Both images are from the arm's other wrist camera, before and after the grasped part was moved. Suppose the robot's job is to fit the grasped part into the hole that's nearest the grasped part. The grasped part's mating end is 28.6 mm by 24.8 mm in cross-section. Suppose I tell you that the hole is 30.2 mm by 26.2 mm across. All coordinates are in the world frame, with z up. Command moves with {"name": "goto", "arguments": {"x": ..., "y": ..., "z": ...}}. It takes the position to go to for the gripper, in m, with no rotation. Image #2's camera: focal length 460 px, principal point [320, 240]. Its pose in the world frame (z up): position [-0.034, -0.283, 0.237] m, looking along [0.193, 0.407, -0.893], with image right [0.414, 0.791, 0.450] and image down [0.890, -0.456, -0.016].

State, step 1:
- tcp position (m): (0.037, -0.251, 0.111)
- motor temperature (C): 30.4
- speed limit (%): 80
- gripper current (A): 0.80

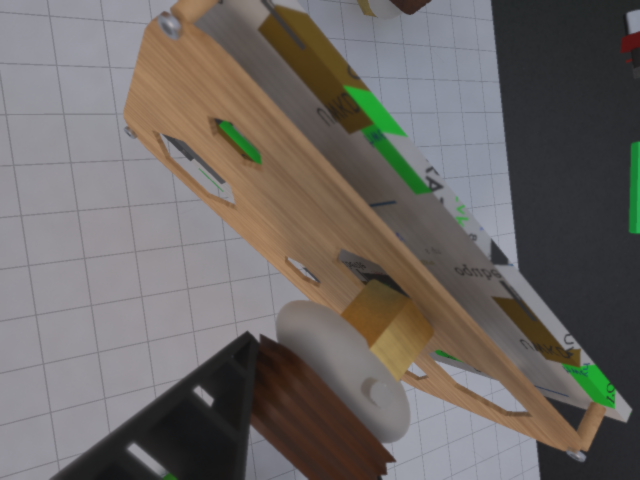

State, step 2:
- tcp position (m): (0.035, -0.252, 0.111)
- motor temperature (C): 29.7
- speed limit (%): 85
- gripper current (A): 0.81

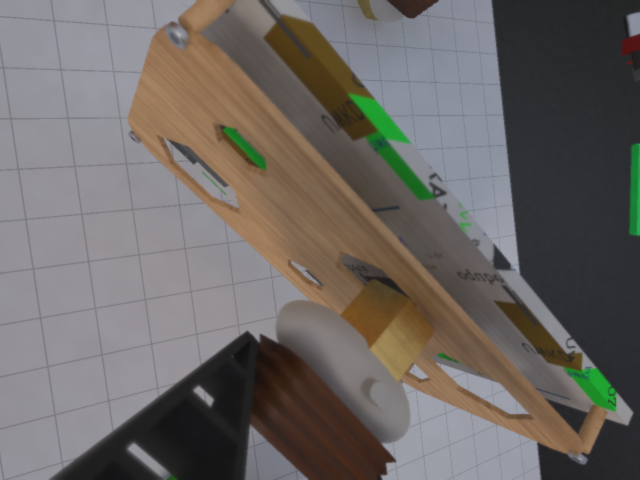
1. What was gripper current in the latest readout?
0.81 A
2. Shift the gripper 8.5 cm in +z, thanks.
{"name": "goto", "arguments": {"x": 0.035, "y": -0.252, "z": 0.196}}
